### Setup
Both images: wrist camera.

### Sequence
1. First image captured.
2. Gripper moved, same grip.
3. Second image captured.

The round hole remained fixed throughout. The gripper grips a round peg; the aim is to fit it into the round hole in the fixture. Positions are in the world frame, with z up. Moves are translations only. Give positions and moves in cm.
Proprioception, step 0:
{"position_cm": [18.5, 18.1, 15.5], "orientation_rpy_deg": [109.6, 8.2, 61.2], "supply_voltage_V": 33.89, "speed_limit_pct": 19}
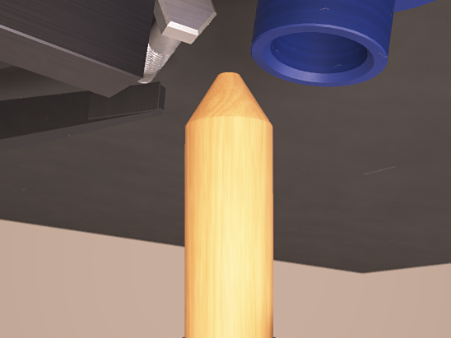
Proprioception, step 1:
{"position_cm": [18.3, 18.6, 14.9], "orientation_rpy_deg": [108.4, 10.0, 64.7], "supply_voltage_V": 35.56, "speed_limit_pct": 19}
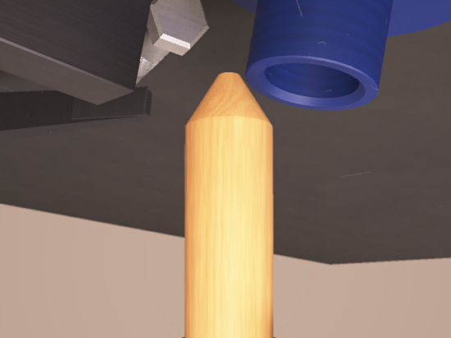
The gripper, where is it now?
[18.3, 18.6, 14.9]
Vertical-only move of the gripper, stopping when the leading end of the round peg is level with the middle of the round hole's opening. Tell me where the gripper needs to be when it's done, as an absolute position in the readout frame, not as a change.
[18.3, 18.6, 14.7]
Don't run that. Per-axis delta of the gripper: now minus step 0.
[-0.2, 0.5, -0.6]
